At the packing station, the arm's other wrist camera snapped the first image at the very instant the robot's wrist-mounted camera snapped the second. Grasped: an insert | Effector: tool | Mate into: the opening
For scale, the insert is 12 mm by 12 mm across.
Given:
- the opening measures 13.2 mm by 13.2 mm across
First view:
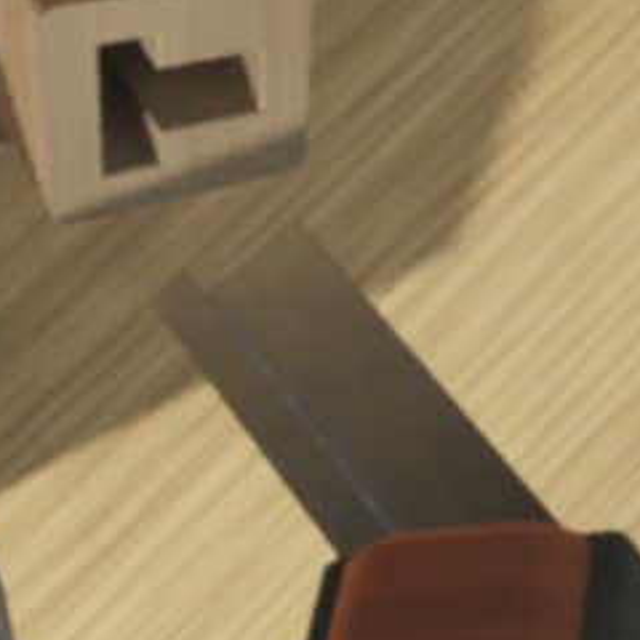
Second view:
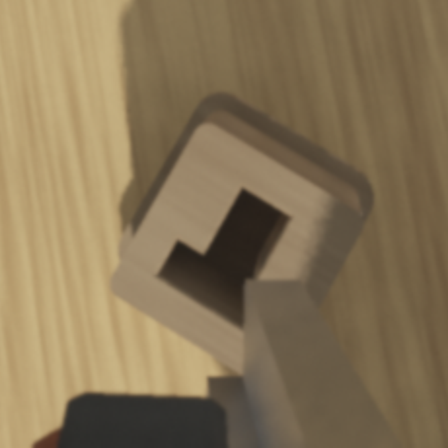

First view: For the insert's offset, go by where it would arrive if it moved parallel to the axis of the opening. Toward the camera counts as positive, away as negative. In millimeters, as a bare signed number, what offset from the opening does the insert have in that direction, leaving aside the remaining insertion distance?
-5
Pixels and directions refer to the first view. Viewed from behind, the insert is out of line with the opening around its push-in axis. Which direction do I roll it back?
Clockwise
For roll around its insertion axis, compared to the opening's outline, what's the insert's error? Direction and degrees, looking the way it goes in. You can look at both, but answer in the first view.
Counterclockwise 28.8°
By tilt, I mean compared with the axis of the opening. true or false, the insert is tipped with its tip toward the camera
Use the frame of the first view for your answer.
true
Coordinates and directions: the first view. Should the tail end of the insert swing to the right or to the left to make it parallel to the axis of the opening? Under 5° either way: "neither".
neither
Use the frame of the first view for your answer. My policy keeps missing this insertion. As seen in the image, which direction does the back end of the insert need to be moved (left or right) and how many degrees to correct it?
Left, 3.8 degrees
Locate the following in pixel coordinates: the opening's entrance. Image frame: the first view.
(184, 96)
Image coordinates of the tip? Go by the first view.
(248, 282)
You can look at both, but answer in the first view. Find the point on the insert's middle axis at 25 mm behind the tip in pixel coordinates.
(416, 492)
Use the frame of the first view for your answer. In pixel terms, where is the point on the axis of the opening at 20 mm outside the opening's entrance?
(273, 224)
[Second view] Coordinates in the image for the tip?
(270, 346)
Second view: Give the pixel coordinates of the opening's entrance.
(236, 253)
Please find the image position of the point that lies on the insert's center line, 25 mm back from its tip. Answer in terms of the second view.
(303, 432)
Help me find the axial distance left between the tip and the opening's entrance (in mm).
19 mm
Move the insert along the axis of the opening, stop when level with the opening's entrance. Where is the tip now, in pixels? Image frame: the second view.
(277, 294)
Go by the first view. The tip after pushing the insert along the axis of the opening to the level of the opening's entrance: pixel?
(167, 157)
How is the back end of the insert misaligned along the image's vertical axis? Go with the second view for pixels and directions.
Tilted up
